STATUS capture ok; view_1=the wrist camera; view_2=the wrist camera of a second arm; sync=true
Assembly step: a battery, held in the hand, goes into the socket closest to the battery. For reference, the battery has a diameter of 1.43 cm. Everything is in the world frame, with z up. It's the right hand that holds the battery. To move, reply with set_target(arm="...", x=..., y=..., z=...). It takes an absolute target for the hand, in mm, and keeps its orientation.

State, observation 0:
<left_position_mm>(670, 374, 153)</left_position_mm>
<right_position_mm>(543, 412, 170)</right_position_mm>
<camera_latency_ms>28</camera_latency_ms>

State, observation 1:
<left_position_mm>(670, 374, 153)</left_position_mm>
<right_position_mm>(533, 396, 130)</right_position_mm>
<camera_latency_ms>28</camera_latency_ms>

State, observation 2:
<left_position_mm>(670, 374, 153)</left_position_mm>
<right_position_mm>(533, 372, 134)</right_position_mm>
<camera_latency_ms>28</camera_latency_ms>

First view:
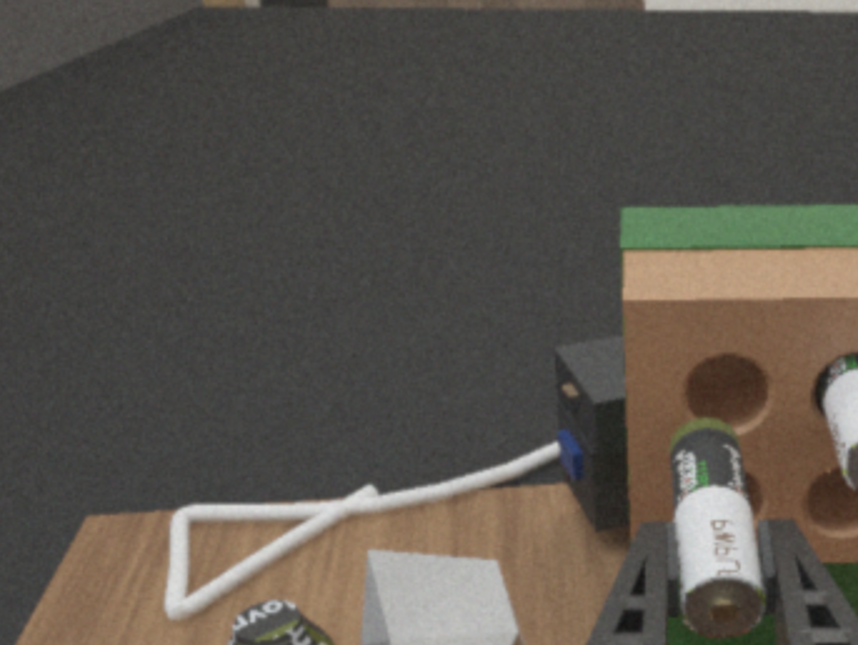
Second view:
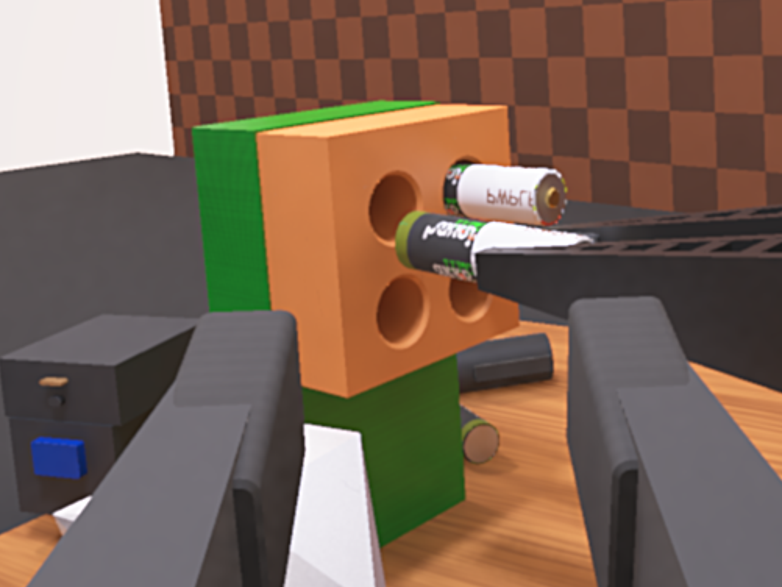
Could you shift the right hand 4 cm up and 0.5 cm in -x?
set_target(arm="right", x=528, y=372, z=174)
